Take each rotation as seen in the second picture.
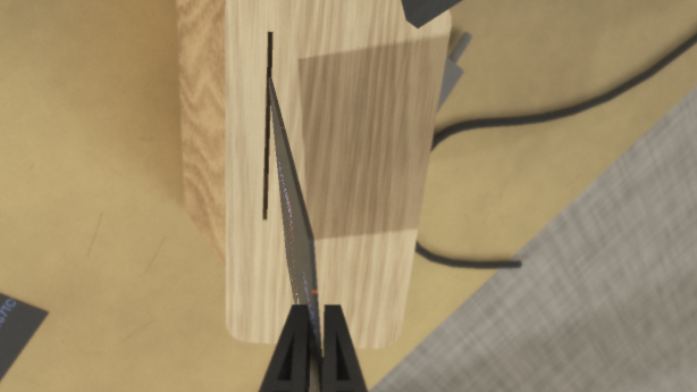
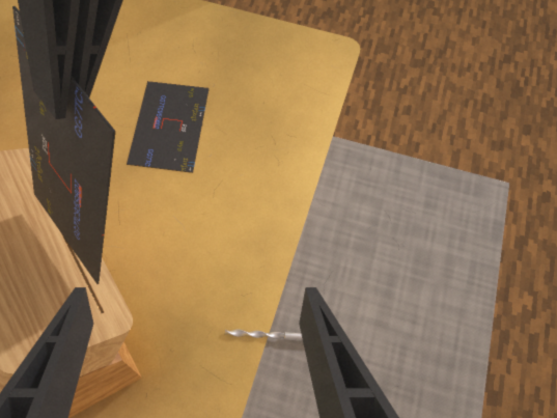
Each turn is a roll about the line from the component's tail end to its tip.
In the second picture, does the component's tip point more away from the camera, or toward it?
Away

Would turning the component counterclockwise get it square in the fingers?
No
